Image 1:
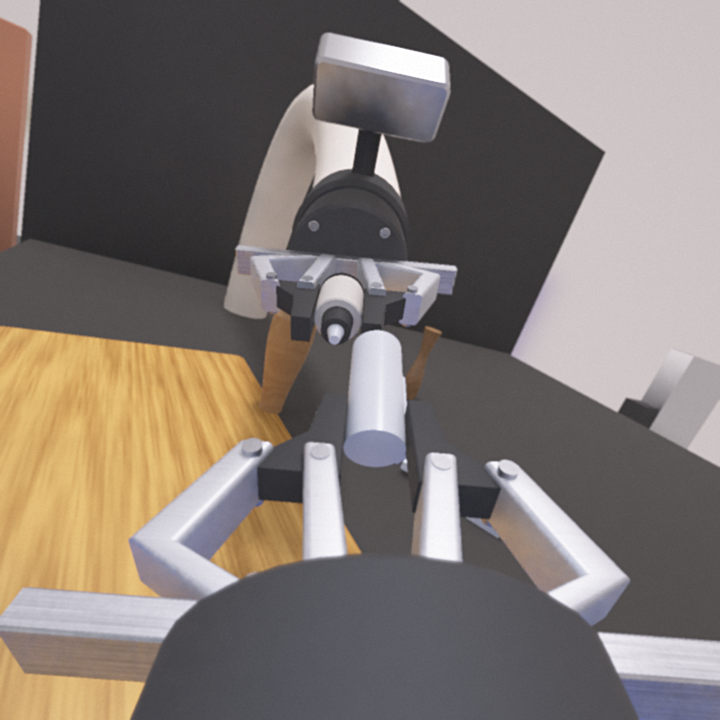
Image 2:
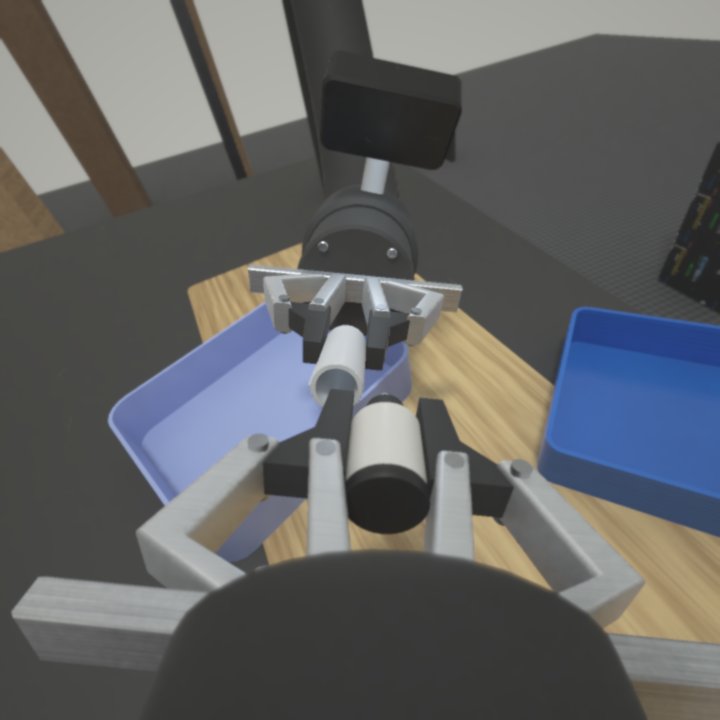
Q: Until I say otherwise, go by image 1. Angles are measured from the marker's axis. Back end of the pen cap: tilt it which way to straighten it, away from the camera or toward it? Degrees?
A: Toward the camera, 8.3°

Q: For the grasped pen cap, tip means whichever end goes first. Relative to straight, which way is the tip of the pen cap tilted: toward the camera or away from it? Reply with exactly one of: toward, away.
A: toward

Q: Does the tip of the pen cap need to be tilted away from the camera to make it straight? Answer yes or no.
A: yes

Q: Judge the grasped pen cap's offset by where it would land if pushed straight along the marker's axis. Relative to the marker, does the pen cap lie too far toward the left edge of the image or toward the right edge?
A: It lies too far toward the right edge.

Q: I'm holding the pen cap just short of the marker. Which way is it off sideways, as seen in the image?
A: Right.

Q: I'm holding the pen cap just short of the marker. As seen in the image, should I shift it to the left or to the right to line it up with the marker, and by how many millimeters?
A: To the left, 15.1 mm
